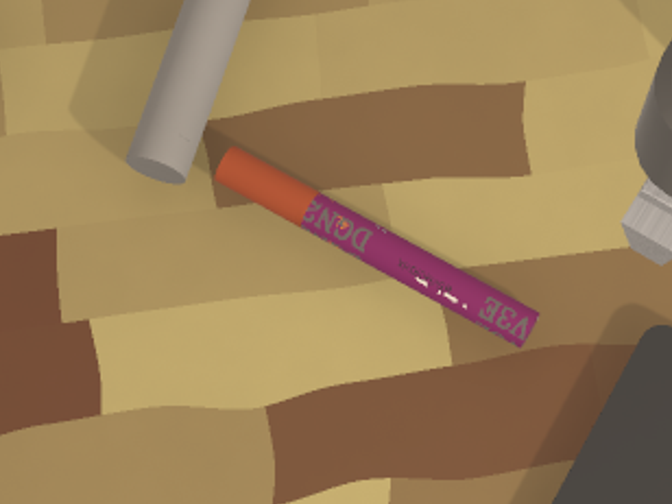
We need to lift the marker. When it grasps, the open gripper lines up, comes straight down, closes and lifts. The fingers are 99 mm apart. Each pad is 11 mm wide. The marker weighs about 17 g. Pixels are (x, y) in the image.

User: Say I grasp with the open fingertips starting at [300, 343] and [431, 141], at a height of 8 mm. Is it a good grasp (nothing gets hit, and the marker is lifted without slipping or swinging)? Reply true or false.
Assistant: true
